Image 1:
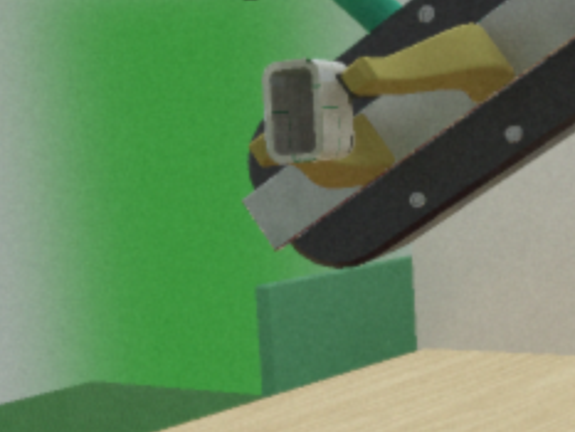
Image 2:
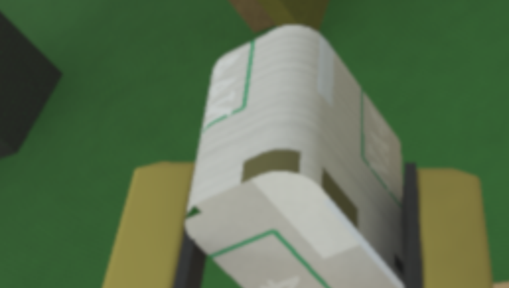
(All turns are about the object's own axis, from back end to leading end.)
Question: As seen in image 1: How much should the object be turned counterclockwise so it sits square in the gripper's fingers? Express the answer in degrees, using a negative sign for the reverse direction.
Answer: +31
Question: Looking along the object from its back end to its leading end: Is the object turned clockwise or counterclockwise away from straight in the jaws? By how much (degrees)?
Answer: Counterclockwise, 31°
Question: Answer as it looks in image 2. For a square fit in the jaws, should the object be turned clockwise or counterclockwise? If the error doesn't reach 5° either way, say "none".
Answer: Clockwise
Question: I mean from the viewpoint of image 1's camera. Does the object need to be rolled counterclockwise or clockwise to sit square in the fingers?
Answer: Counterclockwise
